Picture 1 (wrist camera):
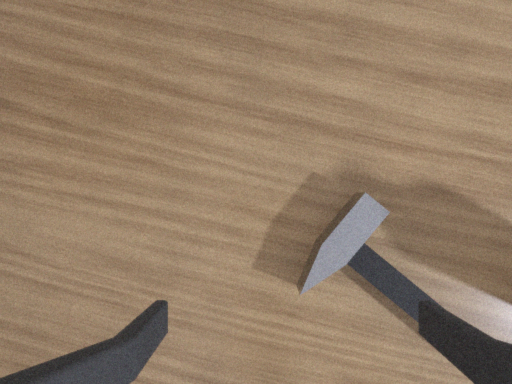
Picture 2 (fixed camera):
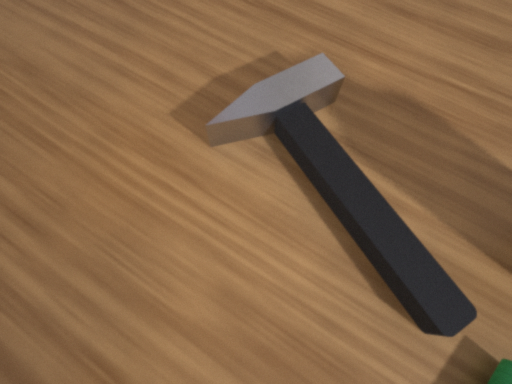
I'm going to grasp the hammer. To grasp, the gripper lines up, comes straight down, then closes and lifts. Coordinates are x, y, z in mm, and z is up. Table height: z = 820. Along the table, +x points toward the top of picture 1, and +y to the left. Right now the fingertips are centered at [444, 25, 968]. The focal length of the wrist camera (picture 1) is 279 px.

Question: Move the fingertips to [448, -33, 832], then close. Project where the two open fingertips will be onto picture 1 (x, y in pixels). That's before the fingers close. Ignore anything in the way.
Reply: [288, 242] and [399, 242]

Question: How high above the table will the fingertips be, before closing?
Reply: 12 mm

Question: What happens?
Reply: It's held firmly, and lifts cleanly.

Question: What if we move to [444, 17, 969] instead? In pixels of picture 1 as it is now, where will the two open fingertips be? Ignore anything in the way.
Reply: [187, 318] and [442, 319]

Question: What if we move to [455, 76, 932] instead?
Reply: [93, 263] and [277, 263]
